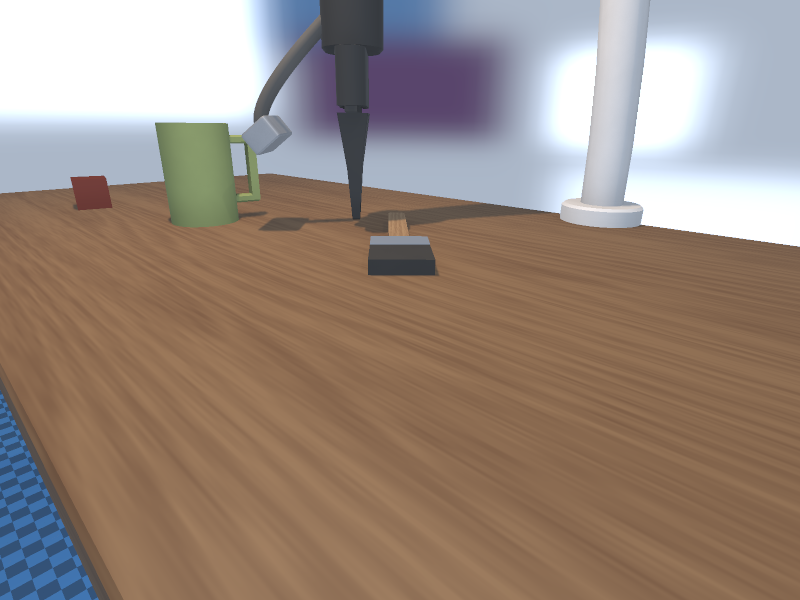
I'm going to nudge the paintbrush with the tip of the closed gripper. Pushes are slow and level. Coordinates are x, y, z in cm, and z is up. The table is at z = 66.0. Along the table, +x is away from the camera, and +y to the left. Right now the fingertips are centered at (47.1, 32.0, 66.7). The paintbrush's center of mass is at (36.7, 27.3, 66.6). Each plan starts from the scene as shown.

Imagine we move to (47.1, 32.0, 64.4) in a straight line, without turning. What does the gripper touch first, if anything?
The table

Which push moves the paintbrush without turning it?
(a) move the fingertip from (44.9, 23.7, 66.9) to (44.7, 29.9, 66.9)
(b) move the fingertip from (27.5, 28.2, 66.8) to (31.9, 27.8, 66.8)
(b)

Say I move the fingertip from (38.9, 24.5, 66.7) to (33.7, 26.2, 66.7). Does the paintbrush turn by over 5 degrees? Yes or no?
Yes

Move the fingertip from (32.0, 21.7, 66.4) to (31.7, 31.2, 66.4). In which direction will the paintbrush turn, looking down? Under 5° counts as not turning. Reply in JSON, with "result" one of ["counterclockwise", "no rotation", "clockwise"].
{"result": "clockwise"}

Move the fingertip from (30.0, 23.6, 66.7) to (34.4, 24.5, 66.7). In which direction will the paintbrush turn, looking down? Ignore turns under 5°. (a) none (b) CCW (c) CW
a

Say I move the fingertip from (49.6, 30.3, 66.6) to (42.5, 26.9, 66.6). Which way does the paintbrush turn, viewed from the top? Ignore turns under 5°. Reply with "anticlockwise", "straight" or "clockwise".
clockwise

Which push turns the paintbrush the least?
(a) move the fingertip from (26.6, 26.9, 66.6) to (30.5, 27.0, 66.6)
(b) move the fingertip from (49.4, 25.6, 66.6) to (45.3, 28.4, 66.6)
(a)

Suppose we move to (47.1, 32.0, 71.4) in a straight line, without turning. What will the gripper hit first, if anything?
Nothing

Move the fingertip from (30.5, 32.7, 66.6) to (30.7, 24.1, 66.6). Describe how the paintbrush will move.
It slides, and turns counterclockwise by about 30° (seen from above).

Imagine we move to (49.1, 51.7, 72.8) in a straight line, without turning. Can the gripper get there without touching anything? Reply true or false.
false

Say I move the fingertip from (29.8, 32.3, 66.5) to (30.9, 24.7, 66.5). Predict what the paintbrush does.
It slides, and turns counterclockwise by about 25° (seen from above).
